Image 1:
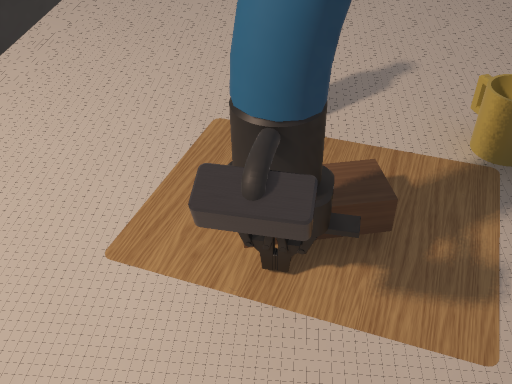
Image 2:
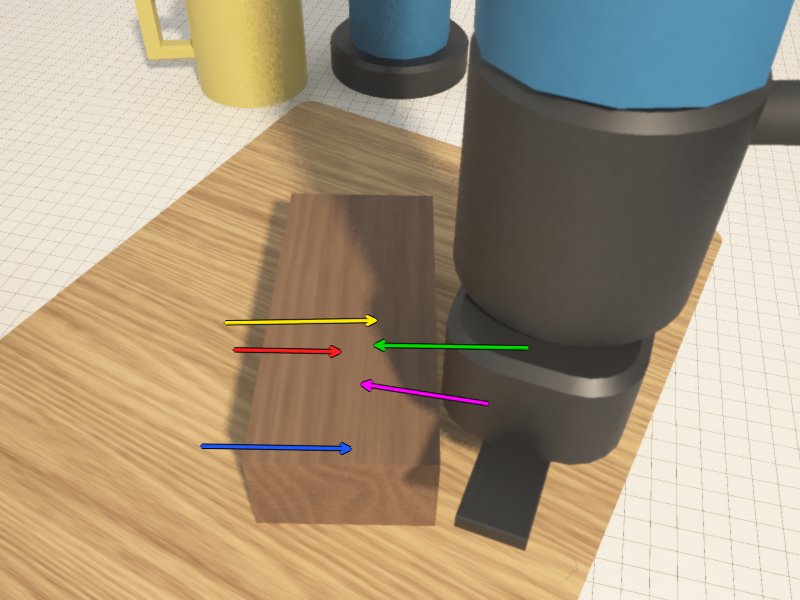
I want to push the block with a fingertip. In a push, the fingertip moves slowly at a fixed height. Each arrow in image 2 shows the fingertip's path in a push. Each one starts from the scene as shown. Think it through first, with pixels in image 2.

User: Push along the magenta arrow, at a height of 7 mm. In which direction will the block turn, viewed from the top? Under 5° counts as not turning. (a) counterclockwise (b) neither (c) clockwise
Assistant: Center of mass: (354, 340)
Path: (487, 403) to (362, 384)
Looking along the push, its line passes 12 mm left of the center of mass.
Pushing on the left turns it clockwise.
Answer: c

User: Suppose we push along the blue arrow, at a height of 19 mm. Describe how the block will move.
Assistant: Center of mass: (354, 340)
Path: (202, 446) to (349, 448)
Looking along the push, its line passes 51 mm right of the center of mass.
Pushing on the right turns it counterclockwise.
Answer: It slides, and turns counterclockwise by about 25° (seen from above).
